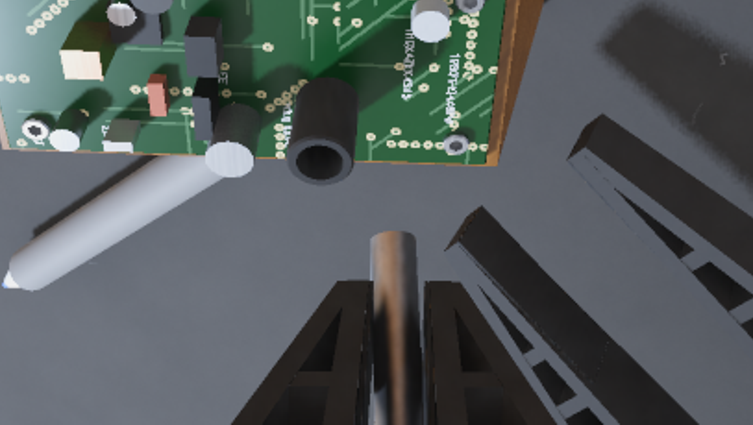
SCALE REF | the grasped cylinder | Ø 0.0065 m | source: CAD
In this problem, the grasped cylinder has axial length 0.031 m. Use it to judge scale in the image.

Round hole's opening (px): (319, 162)
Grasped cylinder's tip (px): (393, 240)
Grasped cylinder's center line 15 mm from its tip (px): (397, 346)
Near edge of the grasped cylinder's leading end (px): (395, 230)
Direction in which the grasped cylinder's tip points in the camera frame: [-0.07, -0.78, 0.62]
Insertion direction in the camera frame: [-0.02, -0.54, 0.84]
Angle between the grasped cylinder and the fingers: 45 deg
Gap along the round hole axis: 0.86 cm
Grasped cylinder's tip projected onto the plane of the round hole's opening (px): (394, 196)
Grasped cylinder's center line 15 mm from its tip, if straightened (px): (390, 328)
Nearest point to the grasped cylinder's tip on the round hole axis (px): (314, 205)
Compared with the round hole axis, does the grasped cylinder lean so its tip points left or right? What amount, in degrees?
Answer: 5 deg left
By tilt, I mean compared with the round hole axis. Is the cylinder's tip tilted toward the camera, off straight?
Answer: Yes.
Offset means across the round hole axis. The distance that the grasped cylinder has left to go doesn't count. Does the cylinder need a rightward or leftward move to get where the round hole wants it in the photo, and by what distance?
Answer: Leftward, 11.6 mm
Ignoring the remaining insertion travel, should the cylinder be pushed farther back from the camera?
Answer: No.
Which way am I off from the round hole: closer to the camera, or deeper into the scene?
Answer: Deeper into the scene.
